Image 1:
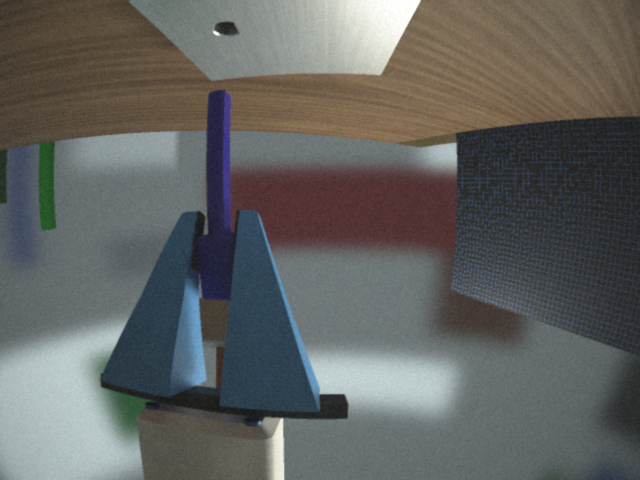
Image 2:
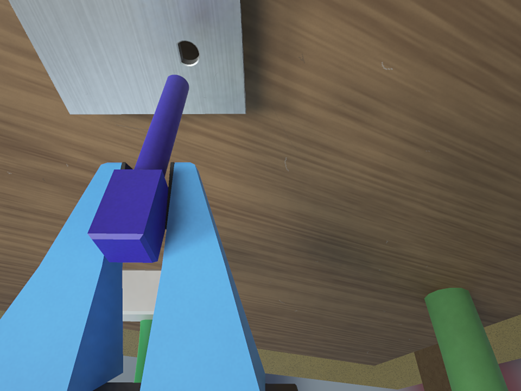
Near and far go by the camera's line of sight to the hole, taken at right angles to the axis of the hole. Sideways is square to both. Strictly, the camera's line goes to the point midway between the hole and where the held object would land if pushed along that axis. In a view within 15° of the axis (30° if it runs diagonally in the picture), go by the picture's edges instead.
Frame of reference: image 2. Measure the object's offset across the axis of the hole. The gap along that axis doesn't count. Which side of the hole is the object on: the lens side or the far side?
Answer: the lens side
